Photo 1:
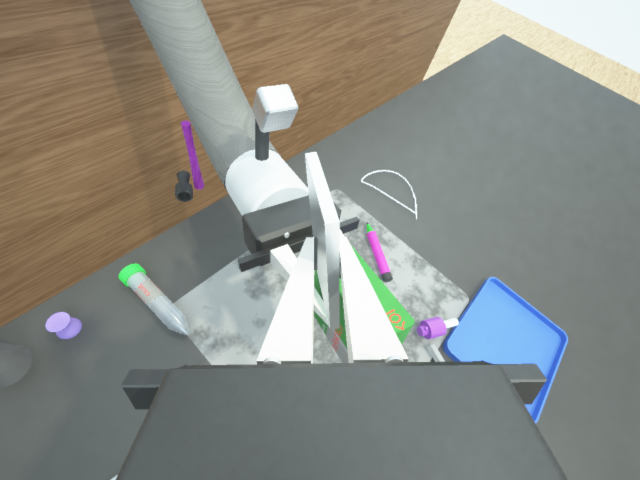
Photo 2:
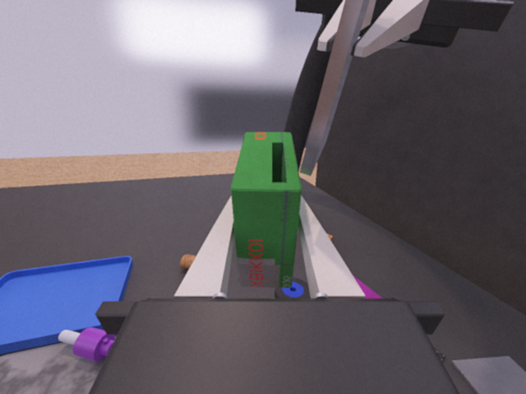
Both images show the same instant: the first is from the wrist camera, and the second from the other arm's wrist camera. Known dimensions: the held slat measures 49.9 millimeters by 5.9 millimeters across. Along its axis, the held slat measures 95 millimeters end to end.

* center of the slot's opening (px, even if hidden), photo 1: (349, 283)
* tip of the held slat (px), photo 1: (326, 294)
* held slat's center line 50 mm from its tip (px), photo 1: (323, 247)
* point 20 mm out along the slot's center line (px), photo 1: (354, 265)
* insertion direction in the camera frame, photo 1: [-0.08, 0.72, 0.69]
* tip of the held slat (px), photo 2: (314, 155)
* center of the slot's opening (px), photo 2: (278, 159)
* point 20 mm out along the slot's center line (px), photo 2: (279, 124)
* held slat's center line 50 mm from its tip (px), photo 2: (343, 56)
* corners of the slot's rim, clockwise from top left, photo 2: (272, 142), (283, 142), (287, 182), (272, 182)
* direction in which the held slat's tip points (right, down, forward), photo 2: [-0.15, 0.82, 0.56]
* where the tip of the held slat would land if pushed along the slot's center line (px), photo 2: (313, 158)
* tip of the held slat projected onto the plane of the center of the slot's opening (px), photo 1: (326, 296)
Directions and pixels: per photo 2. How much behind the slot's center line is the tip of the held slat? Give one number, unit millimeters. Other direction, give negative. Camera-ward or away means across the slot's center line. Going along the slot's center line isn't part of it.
4
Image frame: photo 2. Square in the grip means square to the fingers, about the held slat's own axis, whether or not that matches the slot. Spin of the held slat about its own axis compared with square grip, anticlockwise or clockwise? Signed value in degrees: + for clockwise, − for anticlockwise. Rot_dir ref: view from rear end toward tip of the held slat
-10
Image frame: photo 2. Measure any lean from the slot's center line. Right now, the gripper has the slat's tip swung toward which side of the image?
Left
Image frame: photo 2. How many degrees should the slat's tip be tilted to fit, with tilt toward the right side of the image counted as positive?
8°
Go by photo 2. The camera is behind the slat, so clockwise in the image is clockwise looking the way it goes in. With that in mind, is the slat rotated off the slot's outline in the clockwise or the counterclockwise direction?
It's rotated off in the clockwise direction.
